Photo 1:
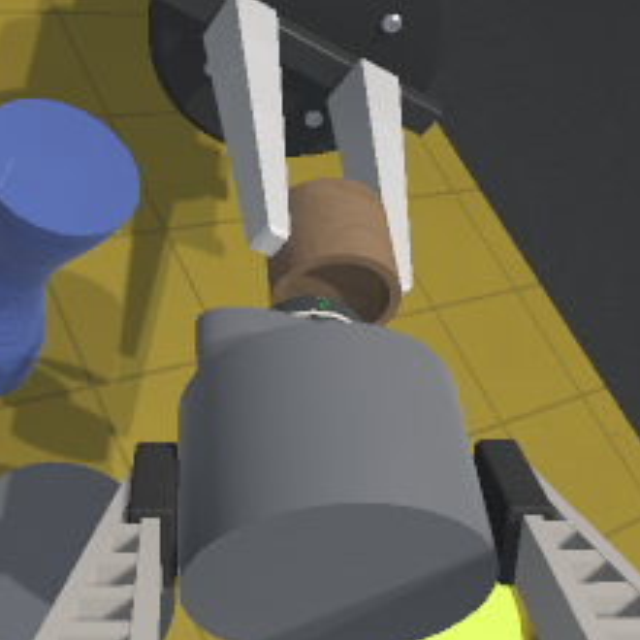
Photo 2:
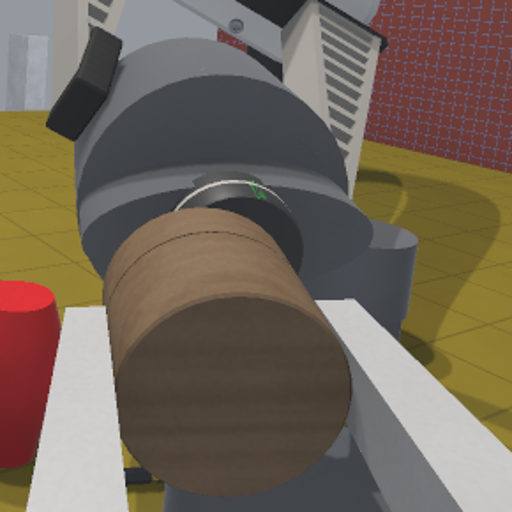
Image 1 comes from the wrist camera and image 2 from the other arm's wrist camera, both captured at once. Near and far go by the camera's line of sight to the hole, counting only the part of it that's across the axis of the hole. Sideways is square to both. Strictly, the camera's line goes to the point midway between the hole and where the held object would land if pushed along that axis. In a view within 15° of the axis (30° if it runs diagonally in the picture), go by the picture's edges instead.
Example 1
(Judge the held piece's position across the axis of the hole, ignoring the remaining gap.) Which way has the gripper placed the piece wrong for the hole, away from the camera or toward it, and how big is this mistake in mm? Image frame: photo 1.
Toward the camera, 5.3 mm.
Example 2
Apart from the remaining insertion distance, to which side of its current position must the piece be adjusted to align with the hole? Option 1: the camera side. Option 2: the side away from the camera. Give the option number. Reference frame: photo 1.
2
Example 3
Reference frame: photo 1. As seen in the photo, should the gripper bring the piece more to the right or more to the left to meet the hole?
It should bring it more to the right.
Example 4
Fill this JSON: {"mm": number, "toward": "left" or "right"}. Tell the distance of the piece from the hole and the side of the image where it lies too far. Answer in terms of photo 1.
{"mm": 6.8, "toward": "left"}
